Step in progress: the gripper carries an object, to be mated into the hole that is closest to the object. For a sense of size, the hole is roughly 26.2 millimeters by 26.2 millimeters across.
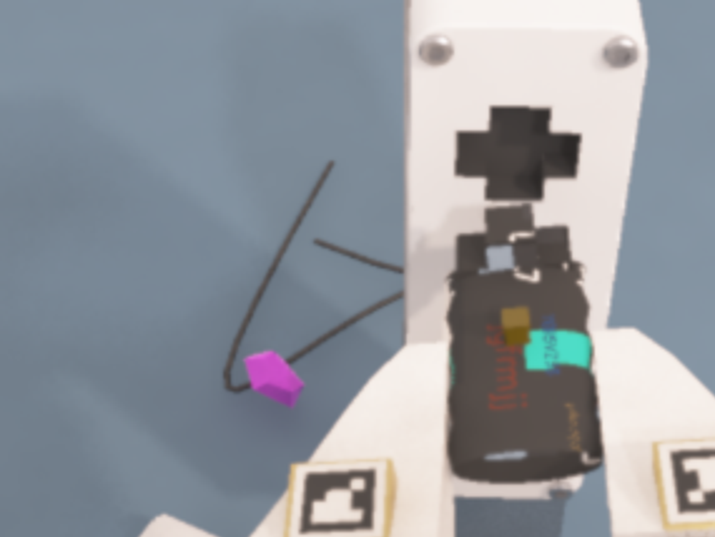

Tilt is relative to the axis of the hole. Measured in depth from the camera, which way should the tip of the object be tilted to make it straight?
Toward the camera
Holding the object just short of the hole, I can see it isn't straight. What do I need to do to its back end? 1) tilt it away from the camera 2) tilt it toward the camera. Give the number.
1
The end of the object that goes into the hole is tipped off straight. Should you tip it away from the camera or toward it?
toward
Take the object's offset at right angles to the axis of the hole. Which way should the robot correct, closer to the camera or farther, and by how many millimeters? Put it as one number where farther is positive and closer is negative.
-9 mm
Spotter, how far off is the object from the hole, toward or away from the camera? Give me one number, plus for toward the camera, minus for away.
-9 mm
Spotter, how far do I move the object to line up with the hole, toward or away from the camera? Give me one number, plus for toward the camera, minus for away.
+9 mm
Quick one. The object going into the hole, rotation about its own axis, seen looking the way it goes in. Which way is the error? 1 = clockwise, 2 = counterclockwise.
2
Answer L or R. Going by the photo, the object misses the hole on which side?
L
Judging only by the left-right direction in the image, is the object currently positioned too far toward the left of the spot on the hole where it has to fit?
Yes
